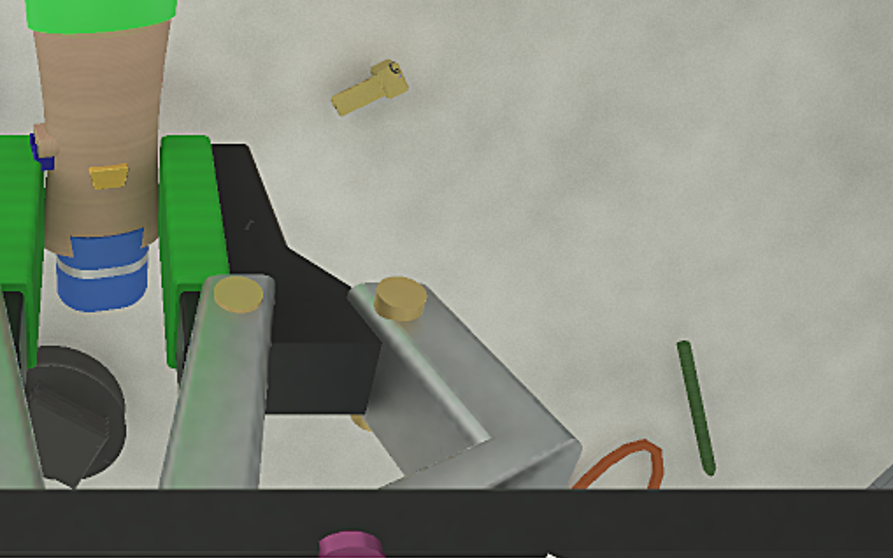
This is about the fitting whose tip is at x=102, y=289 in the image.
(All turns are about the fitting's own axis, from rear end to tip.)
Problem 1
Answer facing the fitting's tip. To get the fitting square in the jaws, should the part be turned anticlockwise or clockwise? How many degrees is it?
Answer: anticlockwise, 12°
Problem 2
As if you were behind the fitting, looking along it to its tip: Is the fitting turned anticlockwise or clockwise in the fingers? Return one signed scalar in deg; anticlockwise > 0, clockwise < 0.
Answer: 12
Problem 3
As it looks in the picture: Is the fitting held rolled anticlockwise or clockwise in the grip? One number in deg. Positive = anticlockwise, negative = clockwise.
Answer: 12
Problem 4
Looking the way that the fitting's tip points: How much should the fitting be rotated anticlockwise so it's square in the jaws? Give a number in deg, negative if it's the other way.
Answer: -12
